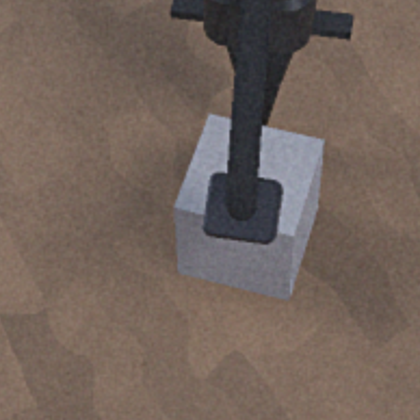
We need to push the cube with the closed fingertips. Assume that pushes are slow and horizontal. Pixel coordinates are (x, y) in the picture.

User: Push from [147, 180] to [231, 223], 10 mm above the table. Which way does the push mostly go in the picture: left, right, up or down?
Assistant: right

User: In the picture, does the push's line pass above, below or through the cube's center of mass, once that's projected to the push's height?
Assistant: Through it

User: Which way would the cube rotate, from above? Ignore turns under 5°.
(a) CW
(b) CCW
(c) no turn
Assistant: c
